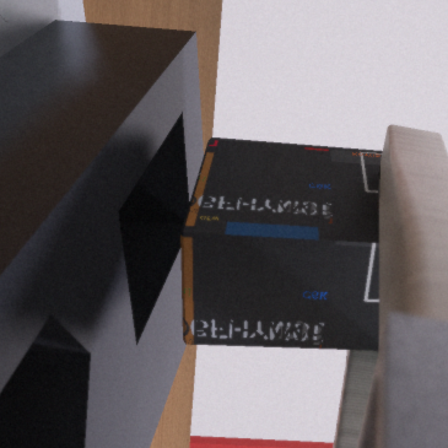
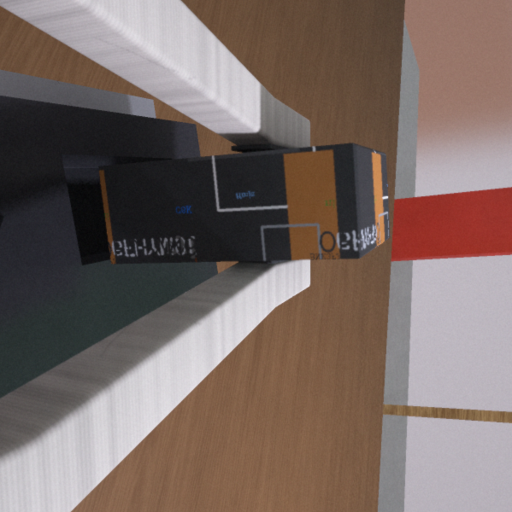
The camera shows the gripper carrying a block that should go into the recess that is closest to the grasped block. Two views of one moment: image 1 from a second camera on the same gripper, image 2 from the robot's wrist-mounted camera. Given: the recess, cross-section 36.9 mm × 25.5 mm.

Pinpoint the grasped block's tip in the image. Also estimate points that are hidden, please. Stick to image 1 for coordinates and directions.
[196, 233]
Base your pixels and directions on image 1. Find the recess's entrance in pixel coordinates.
[161, 219]
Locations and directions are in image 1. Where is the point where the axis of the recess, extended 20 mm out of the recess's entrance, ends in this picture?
[275, 227]
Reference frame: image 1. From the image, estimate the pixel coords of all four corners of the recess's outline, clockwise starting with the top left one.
[182, 111], [191, 224], [136, 346], [118, 212]
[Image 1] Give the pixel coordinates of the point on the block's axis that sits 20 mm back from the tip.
[309, 239]
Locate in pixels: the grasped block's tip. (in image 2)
[150, 211]
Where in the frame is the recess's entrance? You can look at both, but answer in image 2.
[132, 205]
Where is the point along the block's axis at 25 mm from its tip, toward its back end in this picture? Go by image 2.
[237, 206]
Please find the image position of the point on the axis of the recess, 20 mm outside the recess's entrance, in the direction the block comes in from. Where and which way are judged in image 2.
[194, 197]
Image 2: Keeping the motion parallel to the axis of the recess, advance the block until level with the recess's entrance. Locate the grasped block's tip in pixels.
[132, 213]
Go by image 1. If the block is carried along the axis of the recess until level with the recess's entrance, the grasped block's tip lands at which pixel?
[161, 230]
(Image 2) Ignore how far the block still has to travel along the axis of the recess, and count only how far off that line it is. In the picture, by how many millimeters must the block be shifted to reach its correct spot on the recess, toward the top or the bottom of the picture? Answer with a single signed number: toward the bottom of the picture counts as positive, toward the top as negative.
-2.1 mm
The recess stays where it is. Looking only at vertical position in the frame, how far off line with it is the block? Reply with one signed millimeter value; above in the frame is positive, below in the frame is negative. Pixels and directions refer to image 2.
-2.1 mm
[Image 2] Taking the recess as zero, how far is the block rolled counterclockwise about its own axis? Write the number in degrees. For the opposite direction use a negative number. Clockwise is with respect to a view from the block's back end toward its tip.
-1
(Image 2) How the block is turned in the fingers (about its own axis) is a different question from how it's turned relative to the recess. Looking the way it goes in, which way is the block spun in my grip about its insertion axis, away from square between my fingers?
Counterclockwise
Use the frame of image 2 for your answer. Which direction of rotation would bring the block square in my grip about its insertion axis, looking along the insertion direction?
Clockwise
